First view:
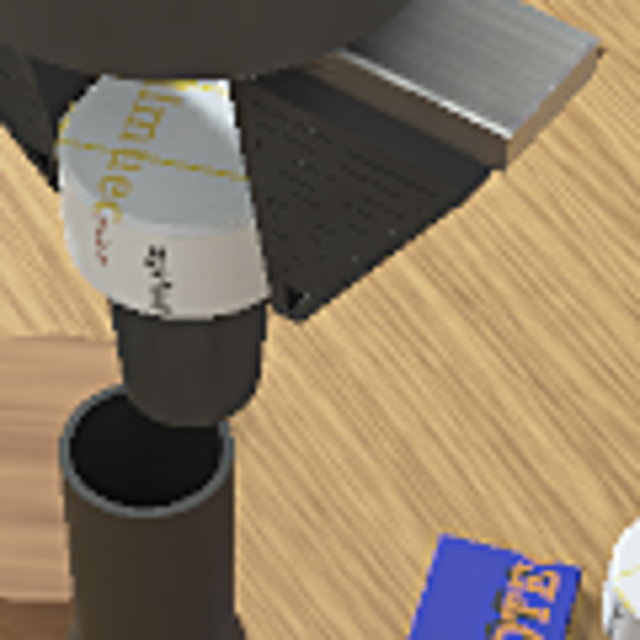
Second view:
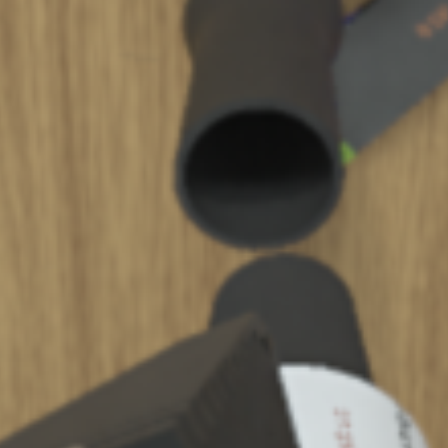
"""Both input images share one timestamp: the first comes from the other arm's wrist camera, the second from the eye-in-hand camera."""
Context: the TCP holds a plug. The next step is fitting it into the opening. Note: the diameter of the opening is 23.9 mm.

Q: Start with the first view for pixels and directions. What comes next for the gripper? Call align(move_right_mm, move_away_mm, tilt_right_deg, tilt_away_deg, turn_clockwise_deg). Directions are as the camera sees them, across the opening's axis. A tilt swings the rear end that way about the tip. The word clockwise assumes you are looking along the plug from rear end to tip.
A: align(-7.0, 5.6, 0, 0, 0)

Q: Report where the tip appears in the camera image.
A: (191, 373)

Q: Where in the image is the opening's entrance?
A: (146, 447)

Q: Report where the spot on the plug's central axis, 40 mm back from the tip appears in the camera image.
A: (186, 171)

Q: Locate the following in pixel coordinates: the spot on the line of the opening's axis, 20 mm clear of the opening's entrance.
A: (142, 361)

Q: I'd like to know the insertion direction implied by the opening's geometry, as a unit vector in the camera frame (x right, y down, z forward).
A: [-0.03, 0.58, 0.82]

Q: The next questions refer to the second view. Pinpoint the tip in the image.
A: (283, 316)

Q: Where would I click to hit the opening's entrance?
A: (259, 176)

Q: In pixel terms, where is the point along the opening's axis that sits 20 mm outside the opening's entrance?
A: (256, 250)

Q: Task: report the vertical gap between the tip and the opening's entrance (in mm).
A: 23.4 mm

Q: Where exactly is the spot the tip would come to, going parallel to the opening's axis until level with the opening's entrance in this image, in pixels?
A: (282, 221)

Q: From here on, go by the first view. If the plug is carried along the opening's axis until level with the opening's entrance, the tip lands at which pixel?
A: (193, 473)

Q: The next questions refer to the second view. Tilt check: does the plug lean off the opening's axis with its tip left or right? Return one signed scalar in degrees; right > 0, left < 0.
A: 0

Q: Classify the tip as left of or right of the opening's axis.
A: Right

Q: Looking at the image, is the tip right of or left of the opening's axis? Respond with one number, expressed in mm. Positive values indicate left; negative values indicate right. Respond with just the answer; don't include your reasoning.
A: -3.8

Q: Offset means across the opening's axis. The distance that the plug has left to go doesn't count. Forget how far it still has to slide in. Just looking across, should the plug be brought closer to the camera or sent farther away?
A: closer

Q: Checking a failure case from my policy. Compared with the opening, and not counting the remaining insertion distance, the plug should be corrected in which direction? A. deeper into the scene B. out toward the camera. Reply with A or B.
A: B
